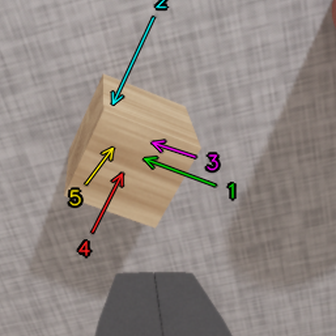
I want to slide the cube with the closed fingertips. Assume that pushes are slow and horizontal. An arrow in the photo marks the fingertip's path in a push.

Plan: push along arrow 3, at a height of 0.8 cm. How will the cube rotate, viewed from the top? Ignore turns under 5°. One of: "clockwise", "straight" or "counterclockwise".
straight
